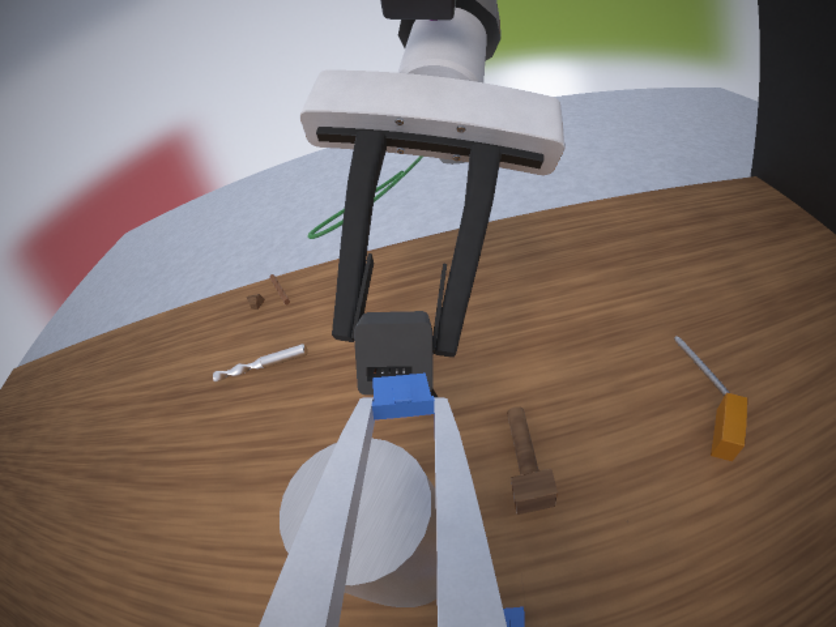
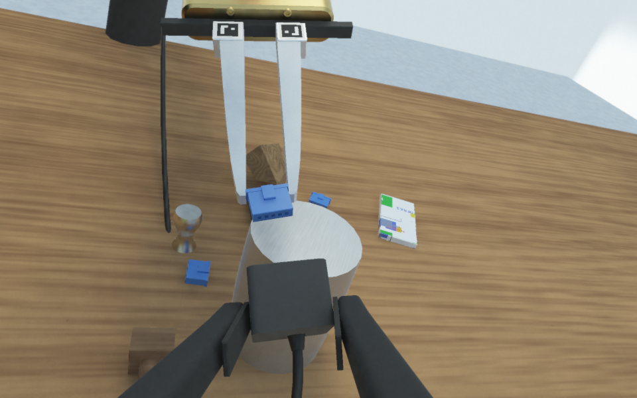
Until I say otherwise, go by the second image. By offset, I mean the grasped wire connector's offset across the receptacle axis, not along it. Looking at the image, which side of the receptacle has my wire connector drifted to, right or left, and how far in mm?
Left, 4.4 mm
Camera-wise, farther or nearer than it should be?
Nearer
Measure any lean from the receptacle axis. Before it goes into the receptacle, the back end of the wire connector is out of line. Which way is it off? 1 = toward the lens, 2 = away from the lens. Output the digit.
2
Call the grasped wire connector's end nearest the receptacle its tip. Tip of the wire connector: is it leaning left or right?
Right.
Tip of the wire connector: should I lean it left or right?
Left.
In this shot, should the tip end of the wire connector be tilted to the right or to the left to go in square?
It should be tilted to the left.
